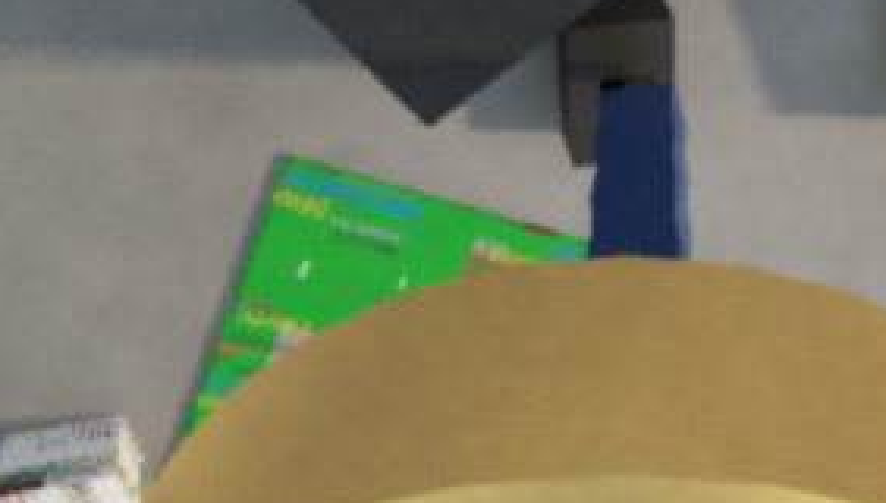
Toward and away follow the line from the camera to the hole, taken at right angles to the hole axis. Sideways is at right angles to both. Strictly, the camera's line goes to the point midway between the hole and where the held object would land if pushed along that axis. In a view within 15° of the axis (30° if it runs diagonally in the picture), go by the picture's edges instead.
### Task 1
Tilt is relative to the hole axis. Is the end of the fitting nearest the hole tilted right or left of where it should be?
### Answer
right
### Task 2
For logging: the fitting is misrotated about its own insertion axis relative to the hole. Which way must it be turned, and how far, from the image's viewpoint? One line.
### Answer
clockwise 13 degrees
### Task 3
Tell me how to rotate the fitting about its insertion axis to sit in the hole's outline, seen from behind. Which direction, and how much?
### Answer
Clockwise, 13 degrees
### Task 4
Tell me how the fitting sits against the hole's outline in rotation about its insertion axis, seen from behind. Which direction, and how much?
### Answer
Counterclockwise, 13 degrees
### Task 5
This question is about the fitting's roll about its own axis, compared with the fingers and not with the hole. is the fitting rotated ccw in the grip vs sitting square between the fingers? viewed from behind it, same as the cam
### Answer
yes
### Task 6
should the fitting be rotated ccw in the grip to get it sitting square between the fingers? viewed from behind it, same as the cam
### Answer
no
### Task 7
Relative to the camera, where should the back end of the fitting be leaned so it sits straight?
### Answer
Away from the camera
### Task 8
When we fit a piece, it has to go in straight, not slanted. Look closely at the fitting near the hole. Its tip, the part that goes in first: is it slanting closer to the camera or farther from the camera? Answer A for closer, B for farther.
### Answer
B
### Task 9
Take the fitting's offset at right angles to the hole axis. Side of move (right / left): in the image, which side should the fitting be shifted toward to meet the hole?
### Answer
Left
